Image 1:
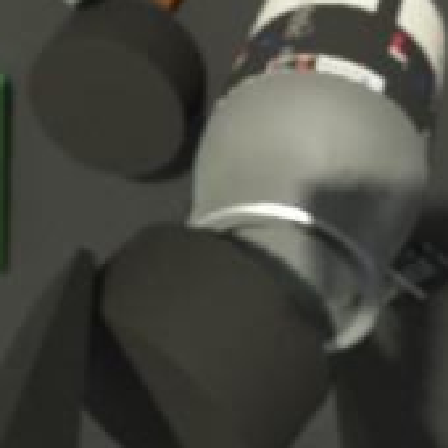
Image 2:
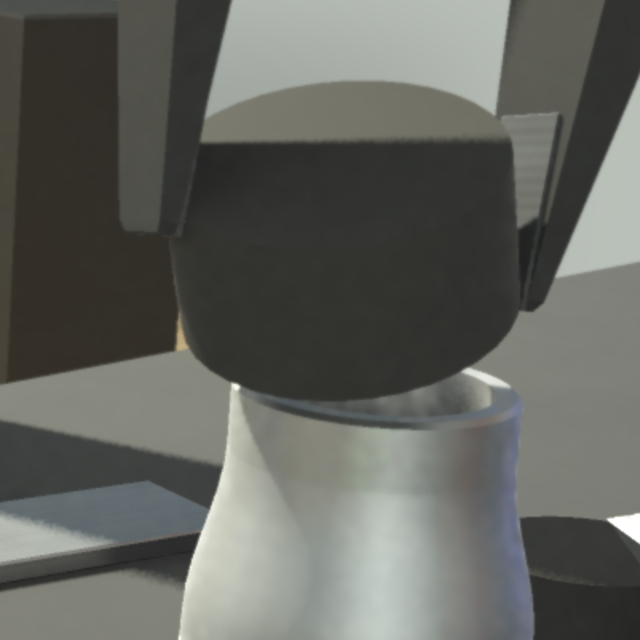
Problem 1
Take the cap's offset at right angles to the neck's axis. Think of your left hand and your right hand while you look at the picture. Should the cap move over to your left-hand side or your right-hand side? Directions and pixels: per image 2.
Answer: It should move over to the right-hand side.
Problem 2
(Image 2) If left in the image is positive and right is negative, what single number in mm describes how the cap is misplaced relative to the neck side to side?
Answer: +4.7 mm
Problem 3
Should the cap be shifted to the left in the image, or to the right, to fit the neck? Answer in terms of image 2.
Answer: It should be shifted to the right.
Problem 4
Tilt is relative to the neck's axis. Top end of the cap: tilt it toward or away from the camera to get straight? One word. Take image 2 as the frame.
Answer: away
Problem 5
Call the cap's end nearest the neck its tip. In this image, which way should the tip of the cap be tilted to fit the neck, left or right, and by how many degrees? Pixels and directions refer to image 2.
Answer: Left, 9 degrees
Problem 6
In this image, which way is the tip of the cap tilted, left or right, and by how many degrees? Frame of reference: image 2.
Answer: Right, 9 degrees
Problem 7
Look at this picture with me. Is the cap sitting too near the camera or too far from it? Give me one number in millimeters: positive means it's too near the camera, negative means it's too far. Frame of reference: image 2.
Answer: +5.2 mm
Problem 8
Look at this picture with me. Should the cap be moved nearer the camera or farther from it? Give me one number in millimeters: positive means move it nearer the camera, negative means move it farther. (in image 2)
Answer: -5.2 mm
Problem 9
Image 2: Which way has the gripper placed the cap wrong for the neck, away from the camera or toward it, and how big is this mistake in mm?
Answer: Toward the camera, 5.2 mm.
